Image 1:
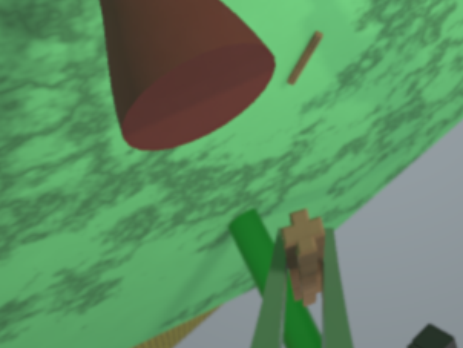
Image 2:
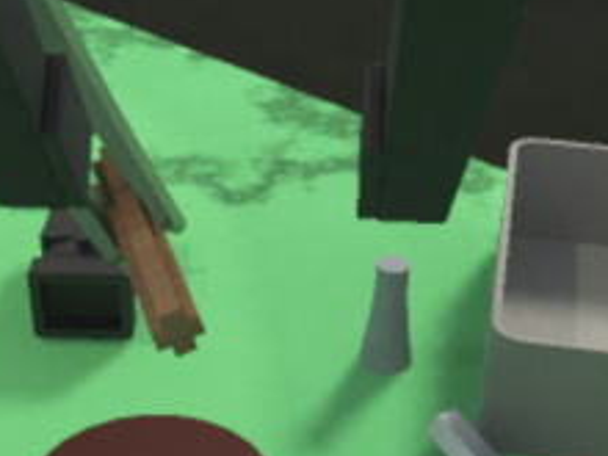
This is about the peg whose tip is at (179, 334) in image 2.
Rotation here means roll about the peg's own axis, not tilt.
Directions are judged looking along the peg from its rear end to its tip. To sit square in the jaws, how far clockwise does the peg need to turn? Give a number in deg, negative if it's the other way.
+16

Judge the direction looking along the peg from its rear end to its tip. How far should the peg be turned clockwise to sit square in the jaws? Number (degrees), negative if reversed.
+16

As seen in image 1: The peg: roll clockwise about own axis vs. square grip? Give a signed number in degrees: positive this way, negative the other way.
-16
